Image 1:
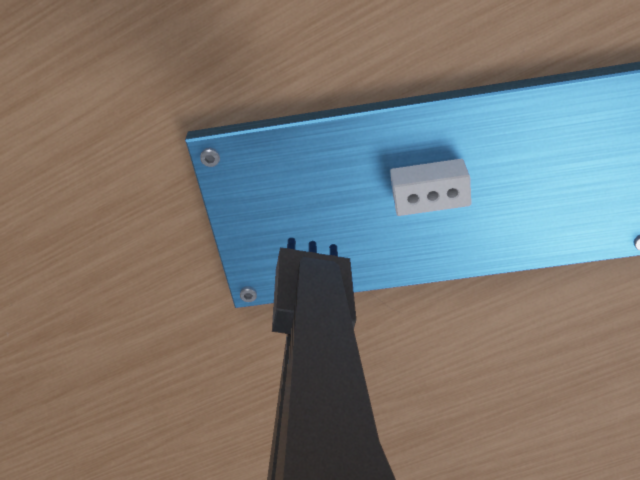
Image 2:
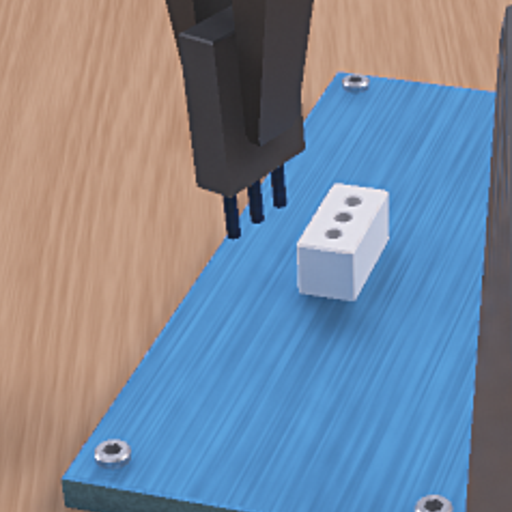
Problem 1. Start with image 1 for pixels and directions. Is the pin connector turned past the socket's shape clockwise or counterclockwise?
clockwise

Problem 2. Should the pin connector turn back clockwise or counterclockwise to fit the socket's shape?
counterclockwise

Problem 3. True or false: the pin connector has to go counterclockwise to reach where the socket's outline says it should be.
True.

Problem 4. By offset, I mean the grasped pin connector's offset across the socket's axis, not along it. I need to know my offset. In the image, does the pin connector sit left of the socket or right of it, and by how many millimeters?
Left of it, 31.1 mm

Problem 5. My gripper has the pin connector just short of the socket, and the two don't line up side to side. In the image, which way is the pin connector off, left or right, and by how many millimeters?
Left, 31.1 mm

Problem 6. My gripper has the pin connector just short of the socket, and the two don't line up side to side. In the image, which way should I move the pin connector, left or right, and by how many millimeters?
Right, 31.1 mm
